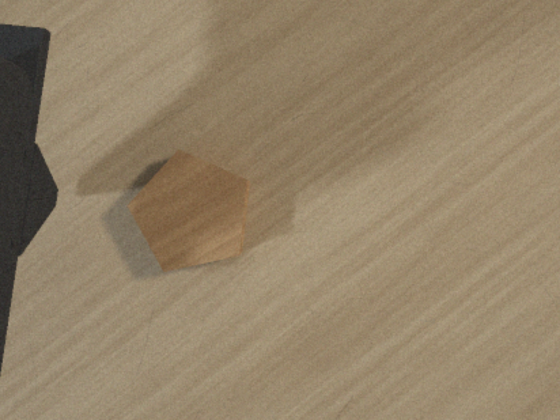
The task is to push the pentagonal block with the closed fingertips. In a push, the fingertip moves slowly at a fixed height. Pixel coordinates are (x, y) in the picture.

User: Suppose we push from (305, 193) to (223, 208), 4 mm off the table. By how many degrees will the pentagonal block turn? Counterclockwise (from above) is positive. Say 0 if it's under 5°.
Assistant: 0
